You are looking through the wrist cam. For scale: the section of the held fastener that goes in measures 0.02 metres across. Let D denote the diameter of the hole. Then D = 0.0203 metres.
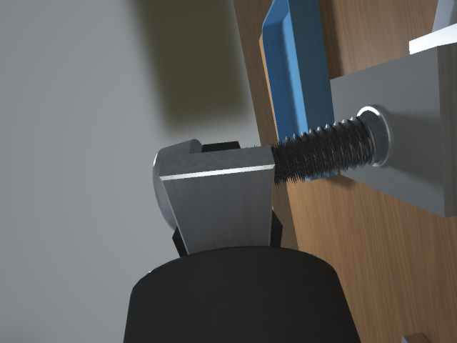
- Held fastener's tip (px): [366, 139]
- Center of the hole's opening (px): [370, 136]
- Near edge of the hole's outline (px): [385, 133]
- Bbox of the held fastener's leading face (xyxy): [357, 116, 377, 163]
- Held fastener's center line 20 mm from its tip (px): [313, 154]
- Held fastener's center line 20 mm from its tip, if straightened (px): [315, 150]
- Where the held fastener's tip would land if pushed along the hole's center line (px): [371, 138]

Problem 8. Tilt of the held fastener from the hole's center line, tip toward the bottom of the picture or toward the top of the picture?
Up

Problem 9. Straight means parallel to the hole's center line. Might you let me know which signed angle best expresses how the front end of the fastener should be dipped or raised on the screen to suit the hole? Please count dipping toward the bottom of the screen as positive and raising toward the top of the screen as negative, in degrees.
+4°

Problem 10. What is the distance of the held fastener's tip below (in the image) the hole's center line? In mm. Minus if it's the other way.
0.9

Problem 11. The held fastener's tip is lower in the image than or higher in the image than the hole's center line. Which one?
Lower

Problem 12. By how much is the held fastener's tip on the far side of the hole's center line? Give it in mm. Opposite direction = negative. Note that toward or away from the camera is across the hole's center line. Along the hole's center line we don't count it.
-0.9

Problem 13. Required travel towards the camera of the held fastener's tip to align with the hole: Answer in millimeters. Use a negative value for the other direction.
-0.9

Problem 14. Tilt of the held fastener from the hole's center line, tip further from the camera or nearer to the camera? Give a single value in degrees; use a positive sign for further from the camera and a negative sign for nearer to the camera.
-11

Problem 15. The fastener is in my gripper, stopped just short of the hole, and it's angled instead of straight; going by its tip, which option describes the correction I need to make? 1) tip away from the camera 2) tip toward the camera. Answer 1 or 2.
1
